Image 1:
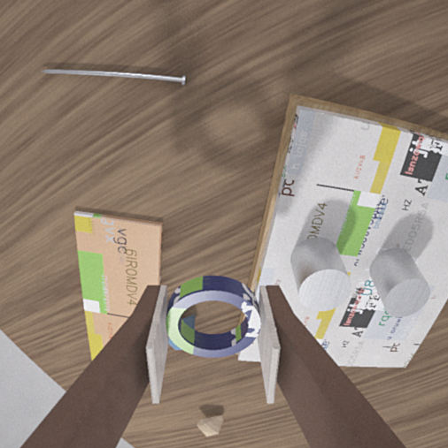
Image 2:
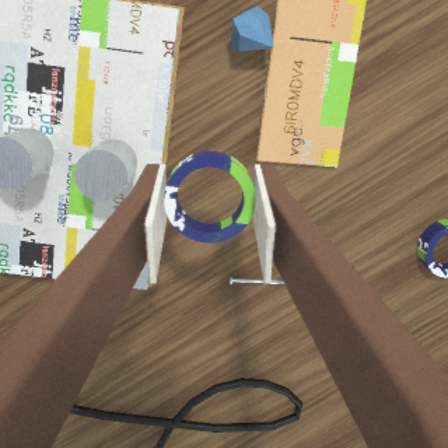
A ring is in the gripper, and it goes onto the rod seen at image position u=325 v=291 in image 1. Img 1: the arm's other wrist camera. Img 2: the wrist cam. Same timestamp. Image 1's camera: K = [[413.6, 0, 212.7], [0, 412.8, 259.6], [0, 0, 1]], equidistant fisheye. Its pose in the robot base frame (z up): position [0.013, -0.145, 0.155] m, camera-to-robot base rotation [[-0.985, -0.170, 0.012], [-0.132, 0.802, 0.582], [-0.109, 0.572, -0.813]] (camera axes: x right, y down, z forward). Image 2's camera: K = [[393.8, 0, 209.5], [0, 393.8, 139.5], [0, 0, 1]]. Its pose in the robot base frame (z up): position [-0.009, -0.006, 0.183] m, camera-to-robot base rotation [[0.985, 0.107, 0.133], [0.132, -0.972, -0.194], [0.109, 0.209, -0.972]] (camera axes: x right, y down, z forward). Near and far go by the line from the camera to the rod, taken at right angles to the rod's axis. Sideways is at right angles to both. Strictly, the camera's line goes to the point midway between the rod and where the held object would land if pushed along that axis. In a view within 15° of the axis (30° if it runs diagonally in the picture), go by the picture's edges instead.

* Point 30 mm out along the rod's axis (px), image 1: (343, 351)
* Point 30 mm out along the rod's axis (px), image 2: (74, 203)
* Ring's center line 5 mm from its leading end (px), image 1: (213, 320)
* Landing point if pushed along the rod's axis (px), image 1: (213, 286)
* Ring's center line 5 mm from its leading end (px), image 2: (209, 197)

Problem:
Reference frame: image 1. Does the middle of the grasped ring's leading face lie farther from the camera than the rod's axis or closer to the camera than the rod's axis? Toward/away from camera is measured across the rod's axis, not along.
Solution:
Closer
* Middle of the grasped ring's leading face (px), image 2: (209, 192)
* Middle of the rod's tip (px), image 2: (100, 175)
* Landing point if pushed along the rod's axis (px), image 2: (209, 182)
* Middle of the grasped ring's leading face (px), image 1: (213, 310)
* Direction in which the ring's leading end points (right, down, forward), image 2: [0.00, -0.20, 0.98]

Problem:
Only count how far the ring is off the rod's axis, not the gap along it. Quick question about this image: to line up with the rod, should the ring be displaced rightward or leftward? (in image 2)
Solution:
It should be displaced leftward.

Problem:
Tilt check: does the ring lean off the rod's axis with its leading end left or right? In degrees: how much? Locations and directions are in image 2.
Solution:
0°
